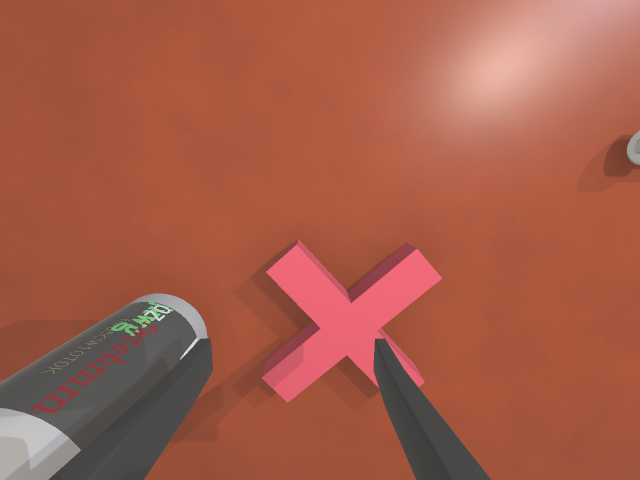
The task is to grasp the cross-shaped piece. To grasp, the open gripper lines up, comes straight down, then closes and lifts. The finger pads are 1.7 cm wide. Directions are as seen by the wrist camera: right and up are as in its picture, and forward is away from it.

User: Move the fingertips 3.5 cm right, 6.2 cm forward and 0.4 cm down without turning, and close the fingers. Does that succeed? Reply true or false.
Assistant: true

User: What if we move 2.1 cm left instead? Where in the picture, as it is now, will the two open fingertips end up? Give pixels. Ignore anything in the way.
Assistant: [166, 355] and [329, 355]

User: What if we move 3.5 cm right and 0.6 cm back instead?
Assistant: [285, 361] and [455, 360]

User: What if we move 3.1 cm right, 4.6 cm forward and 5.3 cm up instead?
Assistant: [290, 240] and [408, 241]

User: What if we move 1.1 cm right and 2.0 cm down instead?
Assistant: [235, 398] and [397, 398]
